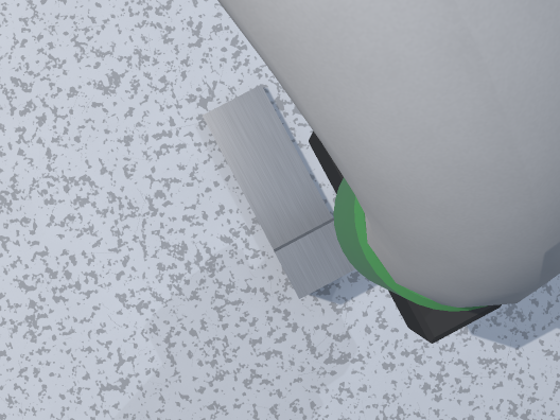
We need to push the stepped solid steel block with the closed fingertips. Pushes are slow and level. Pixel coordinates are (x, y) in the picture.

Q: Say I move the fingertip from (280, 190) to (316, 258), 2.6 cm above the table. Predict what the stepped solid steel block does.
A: It slides along with almost no turn.
